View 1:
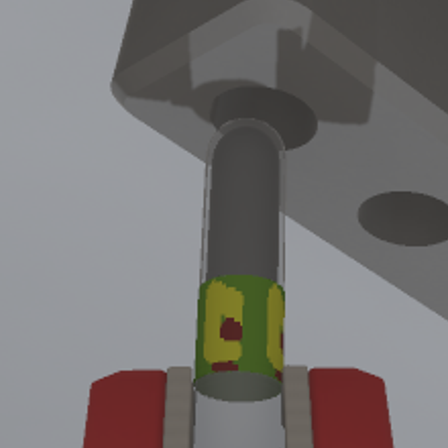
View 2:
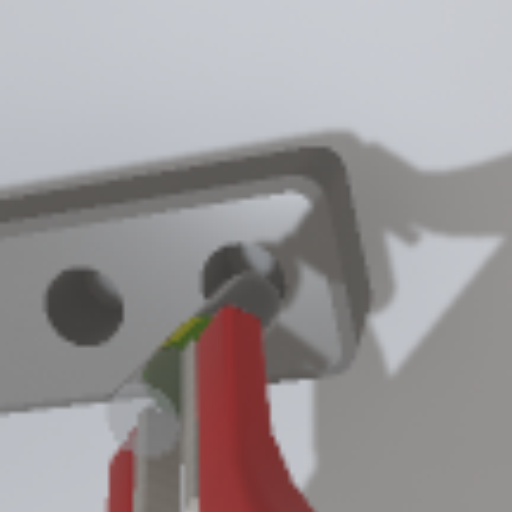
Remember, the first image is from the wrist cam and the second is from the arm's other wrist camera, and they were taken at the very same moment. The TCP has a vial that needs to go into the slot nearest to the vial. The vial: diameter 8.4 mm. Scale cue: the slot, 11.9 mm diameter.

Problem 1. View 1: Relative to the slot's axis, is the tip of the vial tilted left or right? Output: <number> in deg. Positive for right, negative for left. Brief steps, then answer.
Tip at [247, 123]
30 mm back along its center line: [238, 398]
If it were straight, that would be at [198, 384]
The difference has a component of 41.4 px right
At about 10.69 px/mm, that's 41.4 / 10.69 = 3.9 mm
Its tail end leans asin(3.9 / 30) = 7° that way, so its tip points left
=> -7

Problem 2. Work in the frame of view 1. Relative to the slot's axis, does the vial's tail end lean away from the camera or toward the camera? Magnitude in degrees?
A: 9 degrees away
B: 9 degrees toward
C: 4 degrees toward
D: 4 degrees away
D

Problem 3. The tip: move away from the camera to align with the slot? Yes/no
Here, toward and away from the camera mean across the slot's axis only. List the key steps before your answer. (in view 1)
View 1: tip at [247, 123], slot at [263, 119]
View 2: tip at [259, 293], slot at [243, 284]
Let g be the gap along the axis, d the offset away from view 1's camera, and s the offset to the right in view 1
s ≈ -1.6 mm
In view 1 it looks 0.7 mm out along the axis: 0.82 g + 0.58 d = 0.7
In view 2 it looks 2.6 mm across the axis (right is positive): -0.99 d - 0.14 s = 2.6
Solving: g = 2.6 mm, d = -2.4 mm
=> Yes

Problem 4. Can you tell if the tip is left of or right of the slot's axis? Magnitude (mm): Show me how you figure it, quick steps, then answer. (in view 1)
Tip at [247, 123], slot at [263, 119]
Gap along the axis ≈ 2.6 mm
Pushed straight in, it lands at [250, 104]
Its miss has a component of 15.0 px left
Scale that way ≈ 9.28 px/mm
Offset = 15.0 / 9.28 = 1.6 mm
=> Left, 1.6 mm
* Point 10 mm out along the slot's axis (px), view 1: [249, 197]
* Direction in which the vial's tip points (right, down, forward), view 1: [0.03, -0.84, 0.54]
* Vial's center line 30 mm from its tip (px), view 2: [173, 386]
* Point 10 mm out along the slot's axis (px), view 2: [227, 307]
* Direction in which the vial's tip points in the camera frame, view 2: [0.38, -0.21, 0.90]
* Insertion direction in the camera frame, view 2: [0.25, -0.16, 0.95]
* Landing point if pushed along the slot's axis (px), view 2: [263, 288]

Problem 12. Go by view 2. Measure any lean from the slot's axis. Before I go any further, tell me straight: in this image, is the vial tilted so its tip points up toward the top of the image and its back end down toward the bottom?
Yes
